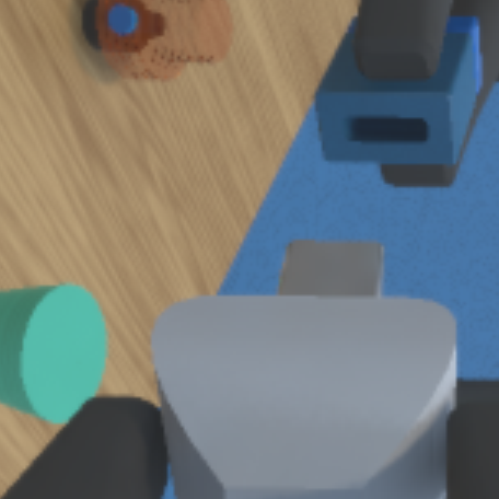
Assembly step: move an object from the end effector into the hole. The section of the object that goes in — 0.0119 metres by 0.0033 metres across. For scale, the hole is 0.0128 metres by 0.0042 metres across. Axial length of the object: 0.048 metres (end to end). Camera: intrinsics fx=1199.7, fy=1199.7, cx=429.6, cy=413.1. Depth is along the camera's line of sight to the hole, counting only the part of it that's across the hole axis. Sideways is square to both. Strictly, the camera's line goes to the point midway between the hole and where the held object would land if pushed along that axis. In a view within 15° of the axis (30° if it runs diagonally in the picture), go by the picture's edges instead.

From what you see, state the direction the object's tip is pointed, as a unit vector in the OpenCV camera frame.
[0.01, -0.62, 0.78]

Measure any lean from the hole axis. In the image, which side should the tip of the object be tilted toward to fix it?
Right

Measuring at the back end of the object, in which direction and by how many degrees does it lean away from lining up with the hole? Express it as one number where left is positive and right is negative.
-7.1°

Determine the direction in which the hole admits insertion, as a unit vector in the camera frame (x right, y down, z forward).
[0.18, -0.68, 0.71]

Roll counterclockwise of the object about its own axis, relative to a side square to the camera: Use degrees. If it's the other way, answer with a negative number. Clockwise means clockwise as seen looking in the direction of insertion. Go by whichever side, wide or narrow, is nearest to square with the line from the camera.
9.2

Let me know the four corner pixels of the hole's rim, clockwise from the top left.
[340, 116], [427, 117], [429, 143], [344, 141]

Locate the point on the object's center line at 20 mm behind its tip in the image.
[322, 347]

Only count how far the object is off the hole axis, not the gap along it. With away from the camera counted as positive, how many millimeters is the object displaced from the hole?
-4 mm

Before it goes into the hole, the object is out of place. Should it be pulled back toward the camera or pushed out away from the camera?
Pushed out

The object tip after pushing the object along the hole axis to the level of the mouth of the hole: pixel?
[395, 105]

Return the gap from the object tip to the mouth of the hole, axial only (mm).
36

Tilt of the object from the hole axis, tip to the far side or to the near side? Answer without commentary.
far side

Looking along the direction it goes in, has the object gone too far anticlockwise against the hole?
No

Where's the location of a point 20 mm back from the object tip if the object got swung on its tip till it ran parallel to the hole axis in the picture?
[292, 358]

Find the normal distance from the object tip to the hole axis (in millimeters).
4
